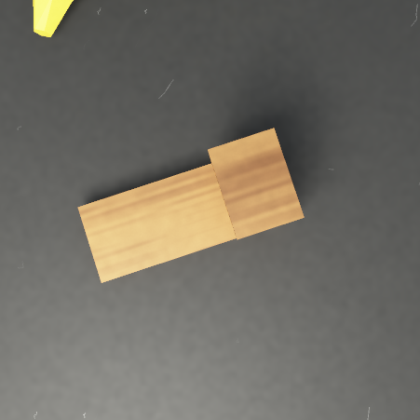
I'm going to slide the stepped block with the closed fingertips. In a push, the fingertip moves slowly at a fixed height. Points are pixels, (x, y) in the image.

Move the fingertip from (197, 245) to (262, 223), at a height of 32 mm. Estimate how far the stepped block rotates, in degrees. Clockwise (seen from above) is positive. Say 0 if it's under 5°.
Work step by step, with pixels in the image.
In the image, it goes mostly right.
The center of mass is at (220, 200).
The push's line passes below the center of mass.
Pushing right, below the center of mass, turns it counterclockwise.
Answer: -28
